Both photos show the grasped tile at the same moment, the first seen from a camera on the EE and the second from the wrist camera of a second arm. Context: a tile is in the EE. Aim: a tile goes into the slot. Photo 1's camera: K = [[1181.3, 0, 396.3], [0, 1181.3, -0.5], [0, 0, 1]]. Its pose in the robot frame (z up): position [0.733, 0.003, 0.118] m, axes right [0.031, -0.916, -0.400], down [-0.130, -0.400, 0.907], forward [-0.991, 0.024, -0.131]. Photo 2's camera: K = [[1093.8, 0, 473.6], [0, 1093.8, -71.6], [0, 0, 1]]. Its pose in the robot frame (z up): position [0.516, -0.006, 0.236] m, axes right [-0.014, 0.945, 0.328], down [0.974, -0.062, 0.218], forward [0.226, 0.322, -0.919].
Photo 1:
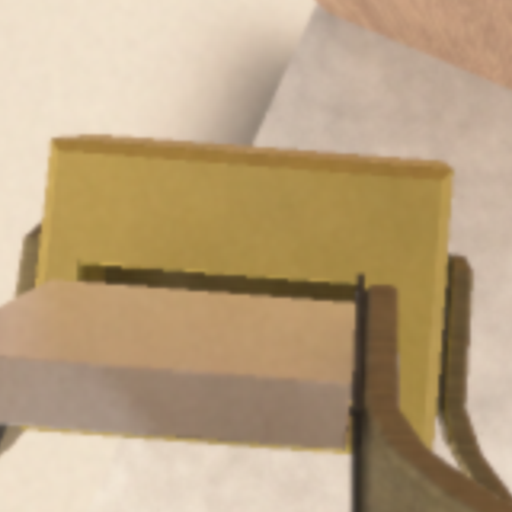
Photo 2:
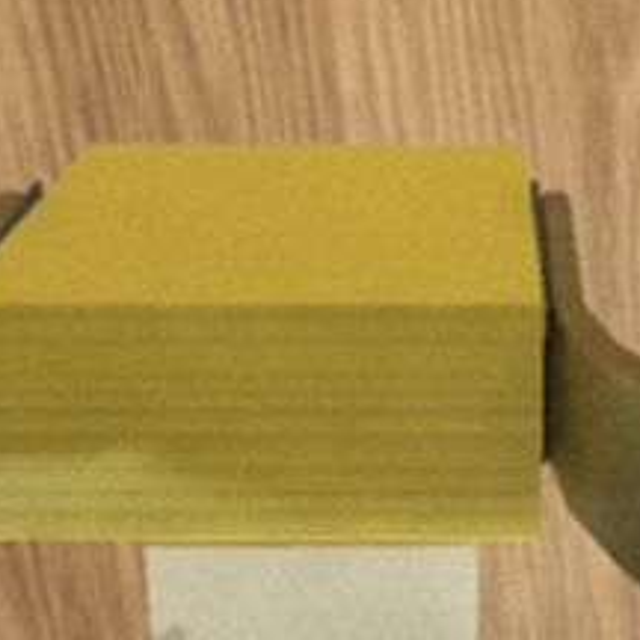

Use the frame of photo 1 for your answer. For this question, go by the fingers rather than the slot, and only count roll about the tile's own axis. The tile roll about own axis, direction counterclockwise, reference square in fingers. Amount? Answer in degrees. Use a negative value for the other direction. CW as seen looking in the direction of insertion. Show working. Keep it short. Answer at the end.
Across its leading end, its midline runs from (49, 303) to (358, 327)
Square in the fingers, that would run from (48, 313) to (358, 317)
So it's rolled about 4° clockwise
=> -4

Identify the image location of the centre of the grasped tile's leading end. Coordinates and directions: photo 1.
(203, 315)

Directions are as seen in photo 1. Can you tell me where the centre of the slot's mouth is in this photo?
(218, 298)

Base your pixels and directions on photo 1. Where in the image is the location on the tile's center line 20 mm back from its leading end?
(170, 353)

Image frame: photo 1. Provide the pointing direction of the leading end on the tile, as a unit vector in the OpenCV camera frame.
[-0.01, 0.09, 1.00]

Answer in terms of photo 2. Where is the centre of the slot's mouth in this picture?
(311, 424)

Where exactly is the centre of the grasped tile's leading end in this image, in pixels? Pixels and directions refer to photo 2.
(315, 527)

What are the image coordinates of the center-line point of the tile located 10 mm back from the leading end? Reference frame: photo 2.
(317, 612)

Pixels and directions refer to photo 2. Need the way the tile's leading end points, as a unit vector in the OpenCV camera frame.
[0.00, -0.98, -0.19]

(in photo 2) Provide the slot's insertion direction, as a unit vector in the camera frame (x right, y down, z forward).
[0.00, -0.98, -0.19]

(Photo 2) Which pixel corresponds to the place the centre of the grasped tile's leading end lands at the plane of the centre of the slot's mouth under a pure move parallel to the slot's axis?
(311, 424)

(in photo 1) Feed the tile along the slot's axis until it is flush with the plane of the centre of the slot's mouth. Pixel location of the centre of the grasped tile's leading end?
(218, 297)
